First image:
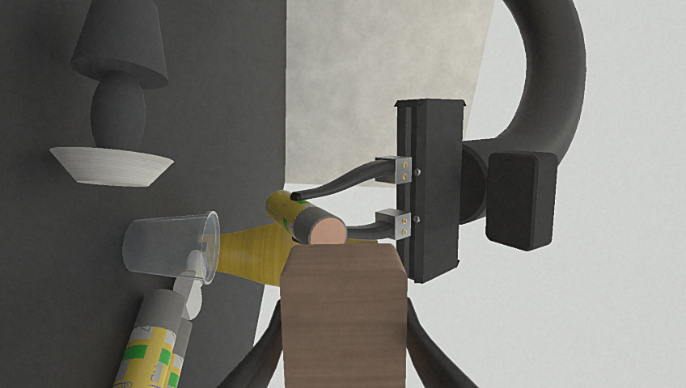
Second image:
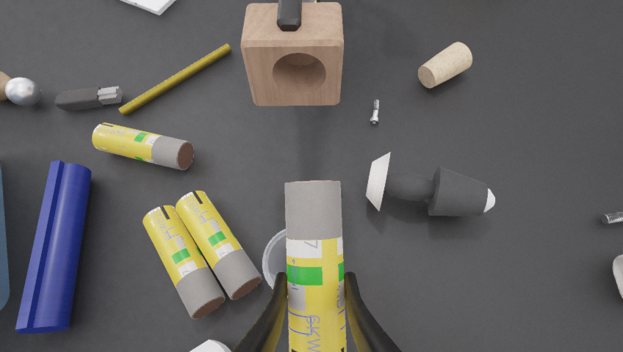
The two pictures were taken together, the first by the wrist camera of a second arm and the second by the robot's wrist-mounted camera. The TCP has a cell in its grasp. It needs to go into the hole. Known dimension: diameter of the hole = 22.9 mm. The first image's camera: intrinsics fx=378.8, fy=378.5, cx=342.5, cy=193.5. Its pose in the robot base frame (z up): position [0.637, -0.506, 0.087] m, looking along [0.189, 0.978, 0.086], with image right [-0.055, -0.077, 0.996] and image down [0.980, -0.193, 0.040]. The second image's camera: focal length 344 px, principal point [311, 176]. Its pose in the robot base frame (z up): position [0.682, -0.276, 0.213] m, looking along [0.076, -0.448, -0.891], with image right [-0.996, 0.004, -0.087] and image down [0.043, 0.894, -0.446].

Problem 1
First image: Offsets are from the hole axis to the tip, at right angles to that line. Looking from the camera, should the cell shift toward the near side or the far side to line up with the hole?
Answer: Far side

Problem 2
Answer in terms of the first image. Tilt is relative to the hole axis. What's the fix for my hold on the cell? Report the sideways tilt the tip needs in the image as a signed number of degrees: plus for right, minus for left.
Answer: -28°

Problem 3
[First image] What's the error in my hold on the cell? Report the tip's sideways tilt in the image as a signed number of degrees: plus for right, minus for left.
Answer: 28°
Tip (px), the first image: [328, 236]
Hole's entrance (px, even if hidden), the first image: [350, 290]
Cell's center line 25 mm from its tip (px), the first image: [308, 223]
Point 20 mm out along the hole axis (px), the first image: [348, 269]
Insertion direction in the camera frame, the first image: [0.00, 0.19, -0.98]
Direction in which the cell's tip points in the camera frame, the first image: [0.47, 0.19, -0.86]
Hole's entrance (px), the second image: [299, 74]
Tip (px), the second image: [312, 181]
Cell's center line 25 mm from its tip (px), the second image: [314, 249]
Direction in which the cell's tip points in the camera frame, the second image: [-0.03, -1.00, 0.06]
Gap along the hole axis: 47.1 mm
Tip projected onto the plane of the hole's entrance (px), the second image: [312, 90]
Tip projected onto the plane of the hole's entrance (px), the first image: [324, 276]

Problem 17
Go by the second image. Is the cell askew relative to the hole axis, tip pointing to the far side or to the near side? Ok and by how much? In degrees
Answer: 27° to the near side

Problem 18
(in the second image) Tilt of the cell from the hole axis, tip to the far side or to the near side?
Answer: Near side
